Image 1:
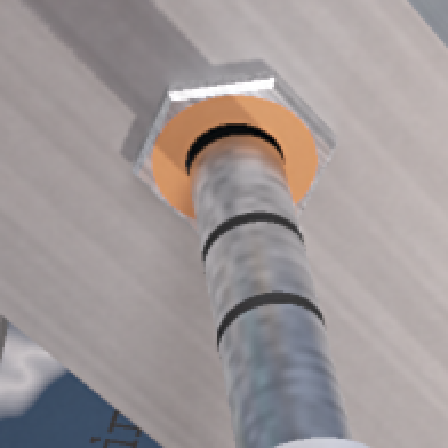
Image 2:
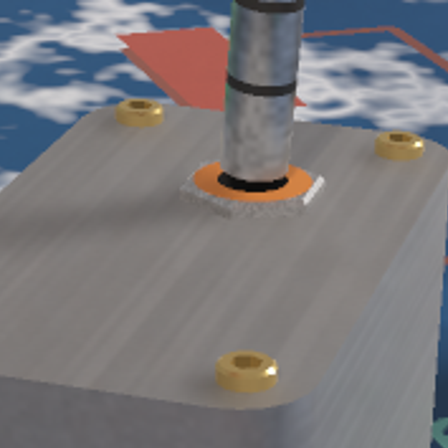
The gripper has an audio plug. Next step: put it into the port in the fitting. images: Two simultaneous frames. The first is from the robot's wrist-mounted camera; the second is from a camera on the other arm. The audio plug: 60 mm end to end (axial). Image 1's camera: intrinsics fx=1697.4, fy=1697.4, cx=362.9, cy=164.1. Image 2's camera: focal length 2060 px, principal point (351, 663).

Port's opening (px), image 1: (235, 162)
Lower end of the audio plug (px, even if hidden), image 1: (235, 166)
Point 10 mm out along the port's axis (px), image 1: (239, 260)
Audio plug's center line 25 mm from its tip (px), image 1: (293, 437)
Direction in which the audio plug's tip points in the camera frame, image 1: [-0.19, -0.59, 0.78]
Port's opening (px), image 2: (252, 180)
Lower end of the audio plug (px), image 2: (252, 176)
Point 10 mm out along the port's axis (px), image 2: (255, 72)
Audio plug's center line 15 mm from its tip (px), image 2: (267, 17)
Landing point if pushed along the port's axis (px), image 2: (252, 180)
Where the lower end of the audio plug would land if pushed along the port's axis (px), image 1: (234, 162)
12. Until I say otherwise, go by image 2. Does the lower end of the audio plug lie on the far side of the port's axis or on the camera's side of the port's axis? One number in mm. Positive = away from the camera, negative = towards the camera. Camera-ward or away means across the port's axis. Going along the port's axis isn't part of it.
0.0
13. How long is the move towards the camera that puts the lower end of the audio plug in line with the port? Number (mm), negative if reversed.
0.0
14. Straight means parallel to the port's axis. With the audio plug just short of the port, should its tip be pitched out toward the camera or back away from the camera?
Out toward the camera
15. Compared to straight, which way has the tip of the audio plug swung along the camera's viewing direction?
Away from the camera
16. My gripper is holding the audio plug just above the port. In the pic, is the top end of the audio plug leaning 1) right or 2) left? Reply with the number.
1
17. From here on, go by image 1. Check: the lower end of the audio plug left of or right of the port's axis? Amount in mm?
0.0 mm
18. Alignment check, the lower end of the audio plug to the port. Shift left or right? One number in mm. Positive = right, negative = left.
0.0
